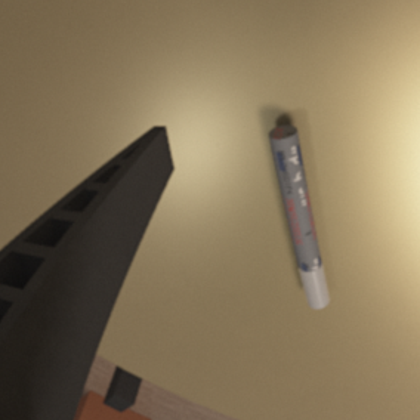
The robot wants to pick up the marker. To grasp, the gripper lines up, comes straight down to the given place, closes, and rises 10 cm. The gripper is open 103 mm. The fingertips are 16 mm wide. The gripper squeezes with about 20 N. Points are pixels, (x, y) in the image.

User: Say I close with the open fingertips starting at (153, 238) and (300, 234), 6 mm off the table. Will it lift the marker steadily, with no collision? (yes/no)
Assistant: no
